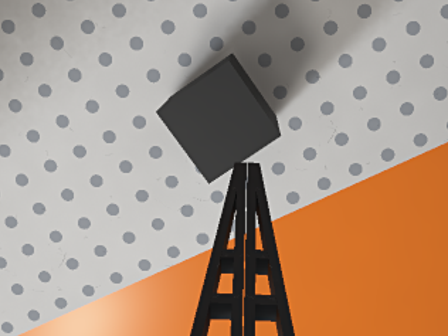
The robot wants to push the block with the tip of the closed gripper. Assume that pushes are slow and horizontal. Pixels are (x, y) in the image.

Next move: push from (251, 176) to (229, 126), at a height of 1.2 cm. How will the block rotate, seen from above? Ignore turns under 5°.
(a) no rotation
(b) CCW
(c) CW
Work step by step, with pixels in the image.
In the image, it goes mostly up.
The center of mass is at (221, 114). Projected to the push's height, it's at (222, 109).
The push's line passes through the center of mass.
Pushing up, through the center of mass, slides it with almost no turn.
Answer: a
